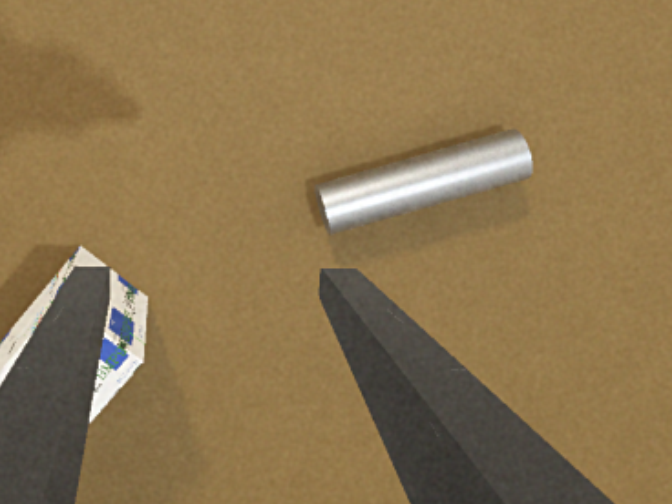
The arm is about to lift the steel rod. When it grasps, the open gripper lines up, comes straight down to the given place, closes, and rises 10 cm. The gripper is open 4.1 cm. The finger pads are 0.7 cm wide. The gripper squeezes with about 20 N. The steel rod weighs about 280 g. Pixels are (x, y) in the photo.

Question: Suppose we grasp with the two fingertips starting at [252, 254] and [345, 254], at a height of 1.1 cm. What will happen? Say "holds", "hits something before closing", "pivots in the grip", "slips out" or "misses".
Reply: misses
